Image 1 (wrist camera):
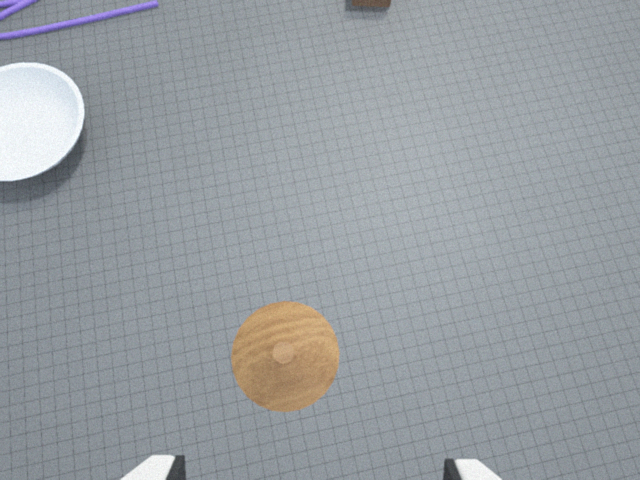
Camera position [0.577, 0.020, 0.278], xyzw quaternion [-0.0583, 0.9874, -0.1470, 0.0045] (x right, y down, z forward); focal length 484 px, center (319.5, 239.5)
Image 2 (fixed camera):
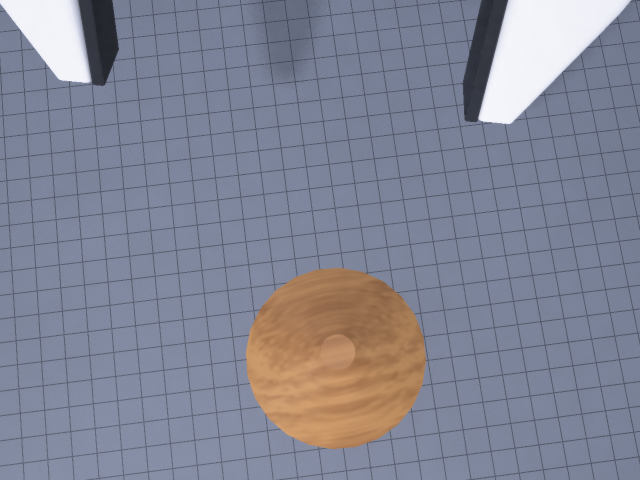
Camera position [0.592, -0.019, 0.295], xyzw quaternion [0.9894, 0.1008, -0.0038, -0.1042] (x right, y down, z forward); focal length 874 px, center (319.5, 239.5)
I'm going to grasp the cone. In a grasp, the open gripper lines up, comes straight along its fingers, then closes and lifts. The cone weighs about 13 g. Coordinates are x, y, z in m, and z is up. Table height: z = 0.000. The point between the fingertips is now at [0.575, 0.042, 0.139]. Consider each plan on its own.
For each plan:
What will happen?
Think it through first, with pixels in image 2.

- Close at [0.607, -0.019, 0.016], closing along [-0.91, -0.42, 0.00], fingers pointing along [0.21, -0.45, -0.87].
Open fingertips: [250, 462] and [459, 411]
Their height above the table: 0.016 m
Way in: clear.
Between the pads: nothing. They close 0.006 m to the side of it.
Answer: The fingers miss it, and close on air.

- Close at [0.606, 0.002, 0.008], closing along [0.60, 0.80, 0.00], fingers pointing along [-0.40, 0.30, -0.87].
Open fingertips: [287, 440] and [440, 303]
Their height above the table: 0.008 m
Way in: clear.
The fingers overlap it by 0.007 m from their tips.
They meet a corner or a slope.
That's too steep for friction to hold.
Answer: It slips out of the fingers as they lift.
